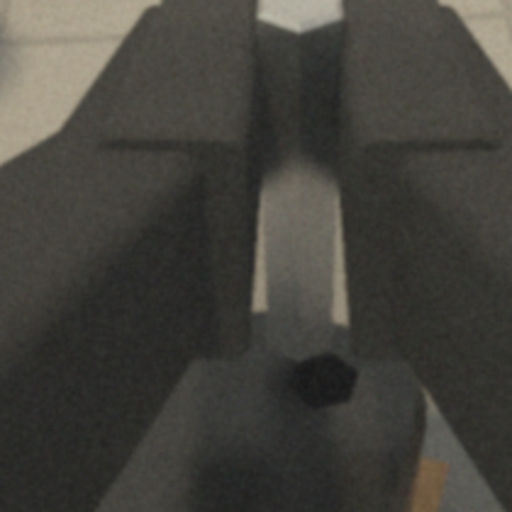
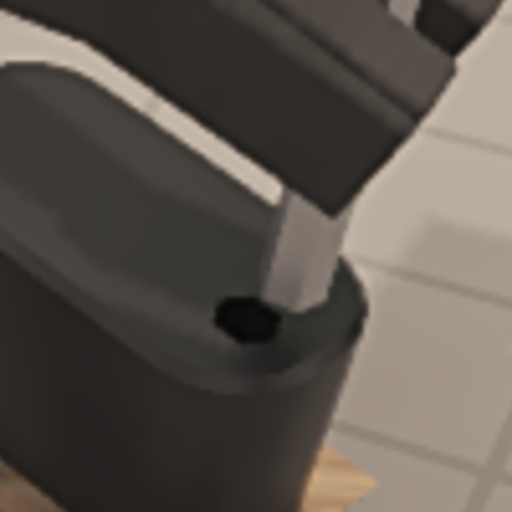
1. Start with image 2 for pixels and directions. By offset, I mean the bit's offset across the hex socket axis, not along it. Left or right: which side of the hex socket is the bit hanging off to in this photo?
right

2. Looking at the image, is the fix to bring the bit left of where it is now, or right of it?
The fix is to bring it left.

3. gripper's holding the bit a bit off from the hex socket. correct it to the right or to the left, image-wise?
to the left

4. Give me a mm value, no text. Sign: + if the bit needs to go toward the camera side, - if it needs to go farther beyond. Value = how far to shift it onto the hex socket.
1.9

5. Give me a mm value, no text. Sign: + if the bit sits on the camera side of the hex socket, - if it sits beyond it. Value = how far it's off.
-1.9

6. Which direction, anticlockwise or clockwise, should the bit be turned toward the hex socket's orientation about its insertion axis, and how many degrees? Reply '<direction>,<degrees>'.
clockwise,16

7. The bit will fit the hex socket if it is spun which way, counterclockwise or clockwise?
clockwise

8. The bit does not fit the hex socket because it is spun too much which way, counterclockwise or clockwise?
counterclockwise
